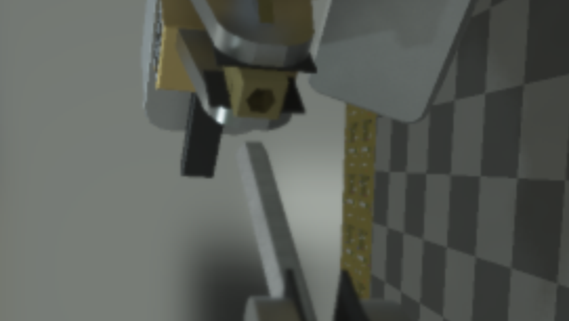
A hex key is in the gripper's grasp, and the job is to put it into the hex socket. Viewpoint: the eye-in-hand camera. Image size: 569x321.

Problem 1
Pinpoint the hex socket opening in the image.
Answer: [261, 101]
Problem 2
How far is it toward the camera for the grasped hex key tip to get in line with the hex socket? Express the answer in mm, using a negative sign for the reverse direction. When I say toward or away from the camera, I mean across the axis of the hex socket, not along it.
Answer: -5.7
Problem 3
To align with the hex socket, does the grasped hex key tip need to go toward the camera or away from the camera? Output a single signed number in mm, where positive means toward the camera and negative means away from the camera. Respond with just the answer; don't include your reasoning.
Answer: -5.7
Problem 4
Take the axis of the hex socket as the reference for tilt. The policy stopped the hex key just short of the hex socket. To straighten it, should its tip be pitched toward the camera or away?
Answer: Its tip should be pitched away from the camera.
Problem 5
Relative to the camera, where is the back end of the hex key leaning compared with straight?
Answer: Away from the camera
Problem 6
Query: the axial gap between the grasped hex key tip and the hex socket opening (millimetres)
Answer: 23.0 mm
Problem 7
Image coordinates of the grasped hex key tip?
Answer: [251, 151]
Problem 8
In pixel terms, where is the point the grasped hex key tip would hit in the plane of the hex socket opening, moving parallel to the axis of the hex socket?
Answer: [234, 81]
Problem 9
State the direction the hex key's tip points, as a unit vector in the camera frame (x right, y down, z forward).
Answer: [-0.08, -0.72, 0.69]
